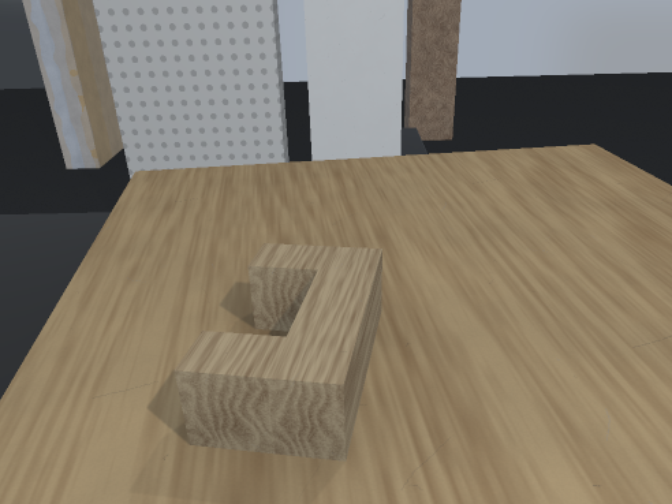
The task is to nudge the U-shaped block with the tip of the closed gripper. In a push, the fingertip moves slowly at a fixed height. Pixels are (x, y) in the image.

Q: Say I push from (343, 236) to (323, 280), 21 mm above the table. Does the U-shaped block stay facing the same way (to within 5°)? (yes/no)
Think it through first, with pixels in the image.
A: In the image, it goes mostly down.
The center of mass is at (310, 335). Projected to the push's height, it's at (309, 316).
The push's line passes through the center of mass.
Pushing down, through the center of mass, slides it with almost no turn.
Answer: yes
